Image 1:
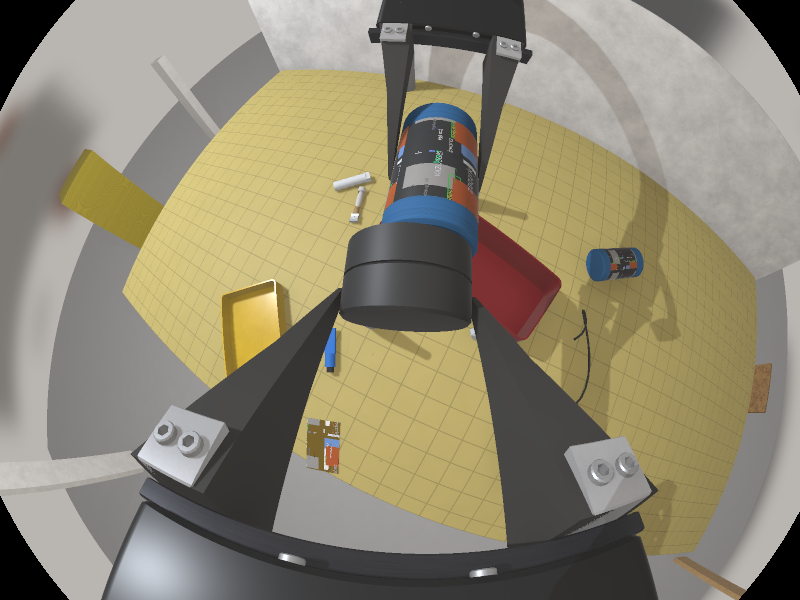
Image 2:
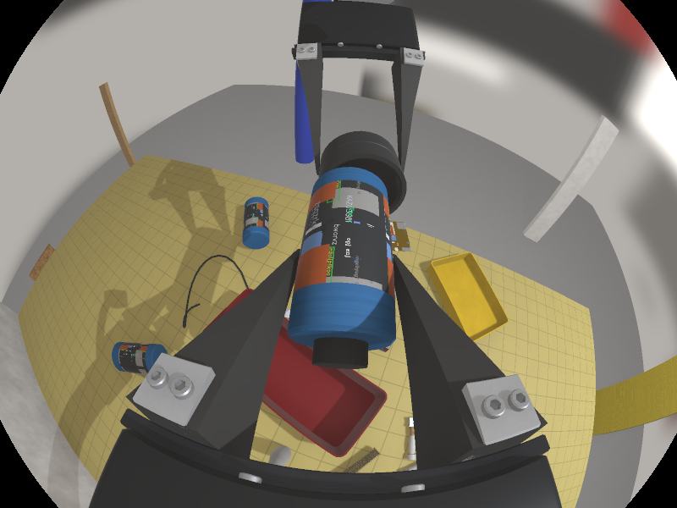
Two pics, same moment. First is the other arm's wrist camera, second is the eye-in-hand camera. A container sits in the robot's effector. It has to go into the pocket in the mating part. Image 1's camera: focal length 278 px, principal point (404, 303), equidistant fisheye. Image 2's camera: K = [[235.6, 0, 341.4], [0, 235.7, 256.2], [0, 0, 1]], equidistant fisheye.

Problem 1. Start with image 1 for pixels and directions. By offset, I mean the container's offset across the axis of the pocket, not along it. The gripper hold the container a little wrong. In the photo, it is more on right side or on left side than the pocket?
Right side
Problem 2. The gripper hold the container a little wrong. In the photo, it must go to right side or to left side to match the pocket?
Left side
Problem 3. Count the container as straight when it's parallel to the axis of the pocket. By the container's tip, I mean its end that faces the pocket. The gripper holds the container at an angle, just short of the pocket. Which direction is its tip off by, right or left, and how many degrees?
Left, 4 degrees
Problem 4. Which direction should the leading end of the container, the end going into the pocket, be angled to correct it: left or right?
right
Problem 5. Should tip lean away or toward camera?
away
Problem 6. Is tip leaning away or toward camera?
toward
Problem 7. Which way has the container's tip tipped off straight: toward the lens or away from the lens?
Toward the lens, by 3°.
